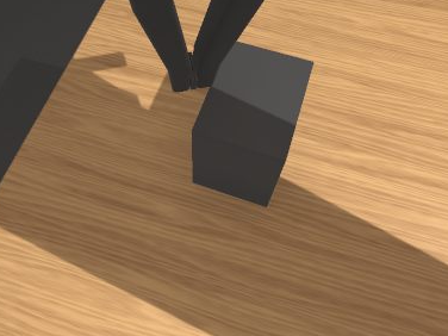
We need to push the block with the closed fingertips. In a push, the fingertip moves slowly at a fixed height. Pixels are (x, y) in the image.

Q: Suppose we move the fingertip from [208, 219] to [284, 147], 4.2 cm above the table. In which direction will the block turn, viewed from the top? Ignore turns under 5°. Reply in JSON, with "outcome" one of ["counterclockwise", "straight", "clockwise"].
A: {"outcome": "counterclockwise"}
